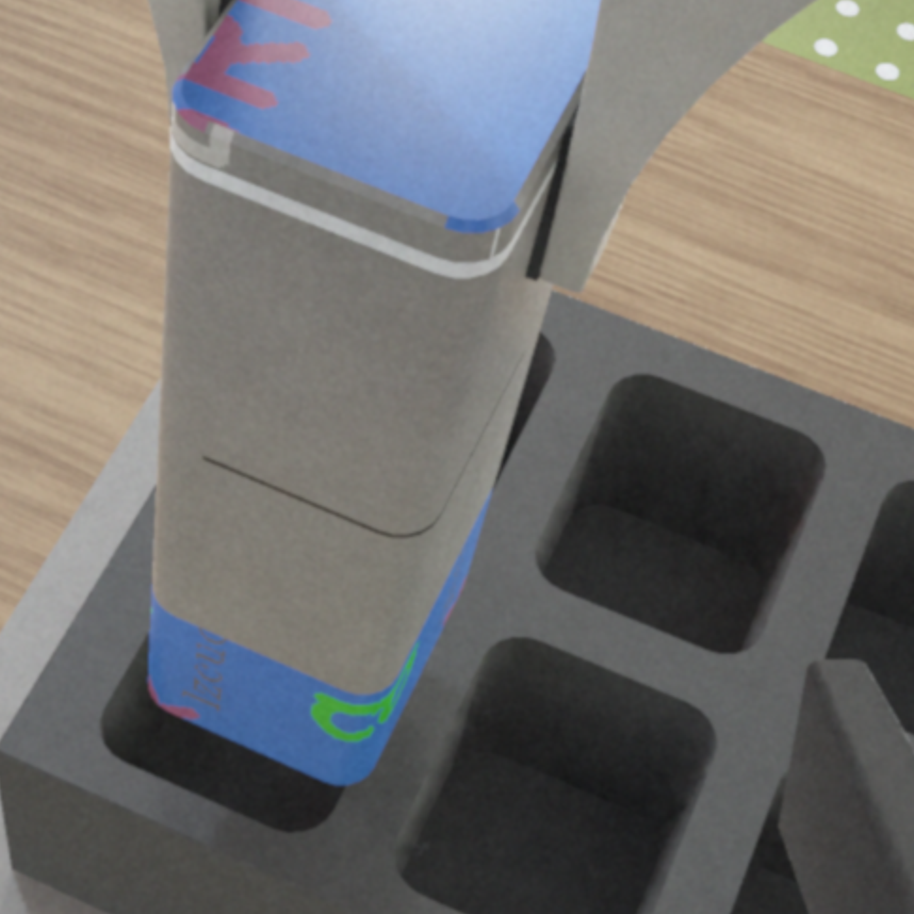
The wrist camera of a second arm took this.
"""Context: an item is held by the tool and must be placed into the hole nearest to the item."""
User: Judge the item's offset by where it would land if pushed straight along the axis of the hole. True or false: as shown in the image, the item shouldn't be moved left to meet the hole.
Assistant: False

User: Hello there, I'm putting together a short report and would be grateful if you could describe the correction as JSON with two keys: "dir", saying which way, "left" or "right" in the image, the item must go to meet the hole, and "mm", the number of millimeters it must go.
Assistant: {"dir": "left", "mm": 4.4}

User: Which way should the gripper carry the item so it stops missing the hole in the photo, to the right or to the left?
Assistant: It should carry it to the left.

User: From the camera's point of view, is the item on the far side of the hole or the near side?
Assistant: The near side

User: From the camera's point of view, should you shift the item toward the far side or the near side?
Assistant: The far side

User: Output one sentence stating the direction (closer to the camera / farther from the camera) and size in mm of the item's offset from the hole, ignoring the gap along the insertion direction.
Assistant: The item is 0.9 mm closer to the camera.
